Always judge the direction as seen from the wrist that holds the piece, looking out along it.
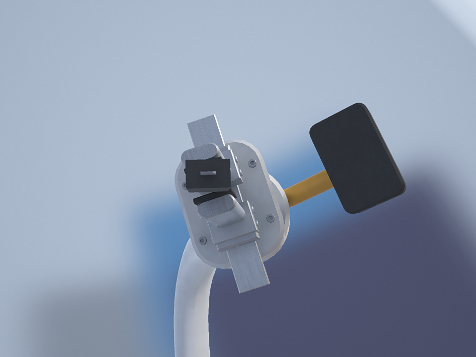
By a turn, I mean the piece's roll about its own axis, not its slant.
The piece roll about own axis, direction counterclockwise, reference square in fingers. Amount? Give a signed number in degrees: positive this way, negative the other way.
15
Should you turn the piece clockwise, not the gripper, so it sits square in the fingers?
Yes
